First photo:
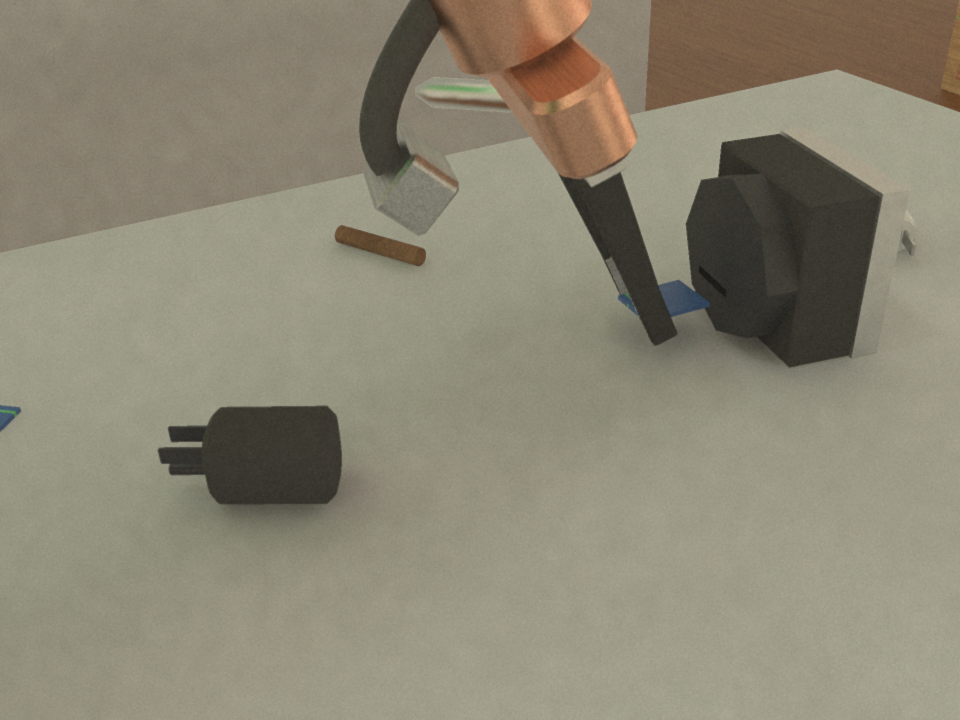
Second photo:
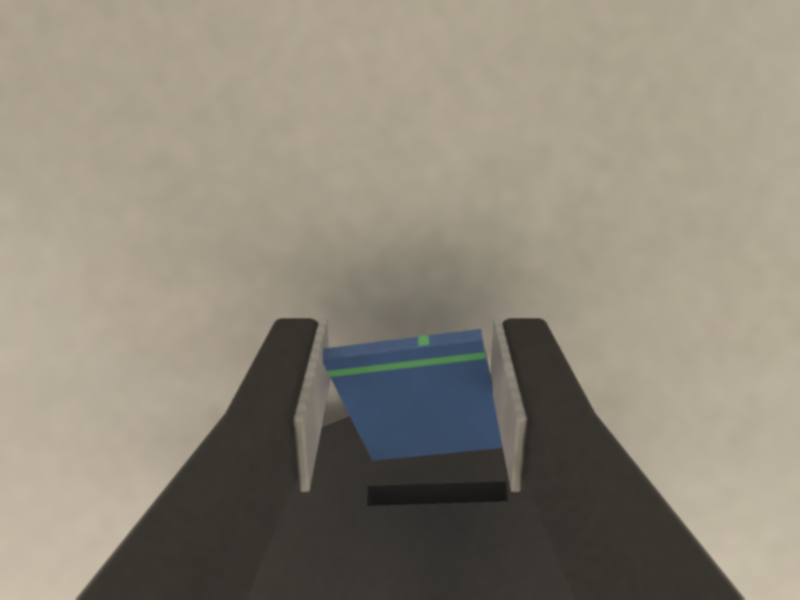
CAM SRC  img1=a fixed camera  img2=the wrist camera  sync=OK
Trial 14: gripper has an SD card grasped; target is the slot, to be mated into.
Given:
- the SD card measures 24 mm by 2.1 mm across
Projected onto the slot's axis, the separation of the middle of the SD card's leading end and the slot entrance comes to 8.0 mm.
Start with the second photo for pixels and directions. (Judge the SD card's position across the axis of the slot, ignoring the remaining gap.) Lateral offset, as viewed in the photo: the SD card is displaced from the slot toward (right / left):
Right

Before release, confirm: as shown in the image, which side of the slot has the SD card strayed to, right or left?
Right

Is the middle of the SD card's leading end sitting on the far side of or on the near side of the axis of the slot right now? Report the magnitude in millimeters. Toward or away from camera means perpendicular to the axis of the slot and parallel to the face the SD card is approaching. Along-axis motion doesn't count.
Far side, 4.6 mm

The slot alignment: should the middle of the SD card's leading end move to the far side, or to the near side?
Near side

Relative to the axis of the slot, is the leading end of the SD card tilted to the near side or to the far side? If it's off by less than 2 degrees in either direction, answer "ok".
ok

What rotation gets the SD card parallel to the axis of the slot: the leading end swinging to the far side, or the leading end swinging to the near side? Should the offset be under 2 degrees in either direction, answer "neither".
neither

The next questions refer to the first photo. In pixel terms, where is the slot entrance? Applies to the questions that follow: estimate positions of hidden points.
(712, 281)

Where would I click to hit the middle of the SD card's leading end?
(694, 292)

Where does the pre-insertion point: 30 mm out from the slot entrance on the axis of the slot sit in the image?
(649, 292)

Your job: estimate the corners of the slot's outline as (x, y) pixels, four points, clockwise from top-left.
(699, 264), (726, 290), (725, 298), (698, 272)

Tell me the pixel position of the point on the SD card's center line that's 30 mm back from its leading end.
(635, 308)

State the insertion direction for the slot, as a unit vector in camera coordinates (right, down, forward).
[0.96, -0.18, 0.23]

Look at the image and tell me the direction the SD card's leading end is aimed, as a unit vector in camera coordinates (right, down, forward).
[0.91, -0.25, 0.32]

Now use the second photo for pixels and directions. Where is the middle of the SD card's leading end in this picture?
(437, 449)

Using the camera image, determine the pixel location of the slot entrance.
(436, 493)

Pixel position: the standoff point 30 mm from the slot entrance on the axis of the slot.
(427, 406)

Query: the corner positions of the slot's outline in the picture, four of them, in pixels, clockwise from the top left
(367, 485), (506, 481), (508, 501), (366, 505)

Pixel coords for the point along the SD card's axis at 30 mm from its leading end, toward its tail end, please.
(402, 351)

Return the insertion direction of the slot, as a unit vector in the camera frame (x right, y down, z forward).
[0.08, 0.65, 0.75]

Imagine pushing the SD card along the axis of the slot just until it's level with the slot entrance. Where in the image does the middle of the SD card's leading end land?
(439, 470)

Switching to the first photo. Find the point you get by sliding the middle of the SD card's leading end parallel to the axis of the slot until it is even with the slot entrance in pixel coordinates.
(710, 289)
